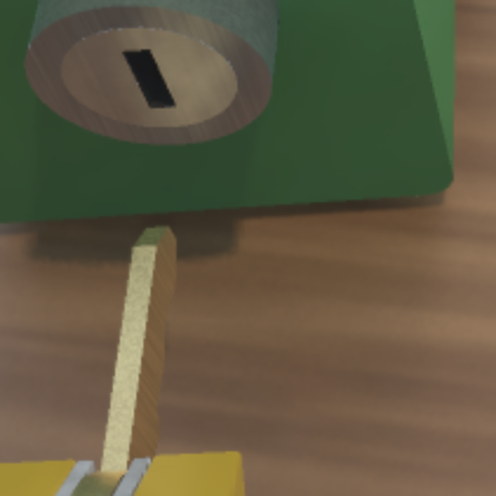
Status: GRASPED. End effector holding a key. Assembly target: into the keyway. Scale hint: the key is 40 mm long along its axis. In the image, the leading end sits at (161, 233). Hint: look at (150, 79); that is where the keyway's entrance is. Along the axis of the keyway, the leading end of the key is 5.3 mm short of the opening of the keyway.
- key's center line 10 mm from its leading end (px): (146, 346)
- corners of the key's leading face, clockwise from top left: (146, 227), (169, 226), (175, 238), (153, 239)
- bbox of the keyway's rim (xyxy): [121, 48, 177, 108]
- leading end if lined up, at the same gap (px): (140, 135)
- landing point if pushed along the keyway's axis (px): (169, 179)
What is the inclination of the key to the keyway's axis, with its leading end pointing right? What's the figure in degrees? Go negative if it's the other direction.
-1
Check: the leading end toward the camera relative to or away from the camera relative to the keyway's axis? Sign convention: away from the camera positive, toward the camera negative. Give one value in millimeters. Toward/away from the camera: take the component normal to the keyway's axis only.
14.8
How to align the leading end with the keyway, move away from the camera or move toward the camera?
toward
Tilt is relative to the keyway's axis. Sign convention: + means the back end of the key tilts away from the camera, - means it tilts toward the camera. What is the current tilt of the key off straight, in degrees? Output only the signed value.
+3
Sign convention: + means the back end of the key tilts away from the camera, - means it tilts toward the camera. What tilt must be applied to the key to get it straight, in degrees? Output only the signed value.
-3
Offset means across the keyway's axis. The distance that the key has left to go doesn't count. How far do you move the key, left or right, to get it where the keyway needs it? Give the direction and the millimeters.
2.9 mm left
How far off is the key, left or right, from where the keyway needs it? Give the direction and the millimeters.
2.9 mm right
